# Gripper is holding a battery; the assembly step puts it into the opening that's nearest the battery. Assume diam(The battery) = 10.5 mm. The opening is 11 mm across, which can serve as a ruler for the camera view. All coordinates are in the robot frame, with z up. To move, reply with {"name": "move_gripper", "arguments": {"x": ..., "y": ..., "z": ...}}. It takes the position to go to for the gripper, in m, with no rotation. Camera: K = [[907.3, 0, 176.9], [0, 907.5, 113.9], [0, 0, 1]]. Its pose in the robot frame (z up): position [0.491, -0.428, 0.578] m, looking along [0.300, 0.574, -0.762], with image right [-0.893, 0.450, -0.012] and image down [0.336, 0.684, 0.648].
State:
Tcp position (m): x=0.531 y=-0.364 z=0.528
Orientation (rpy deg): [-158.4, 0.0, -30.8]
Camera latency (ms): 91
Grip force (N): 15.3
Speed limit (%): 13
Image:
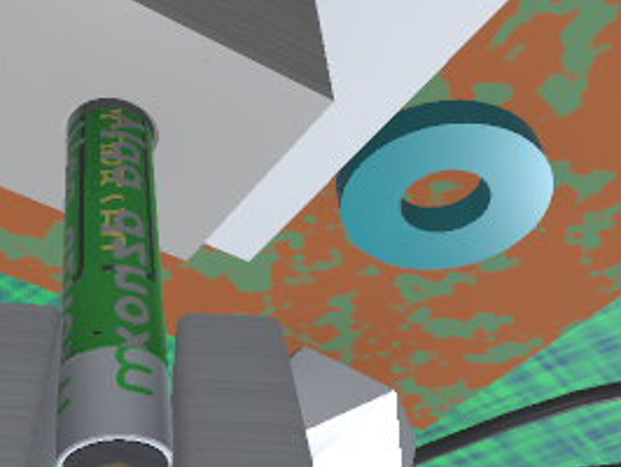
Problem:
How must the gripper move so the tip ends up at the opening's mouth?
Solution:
{"name": "move_gripper", "arguments": {"x": 0.531, "y": -0.364, "z": 0.527}}

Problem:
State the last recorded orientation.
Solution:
[-158.4, 0.0, -30.8]
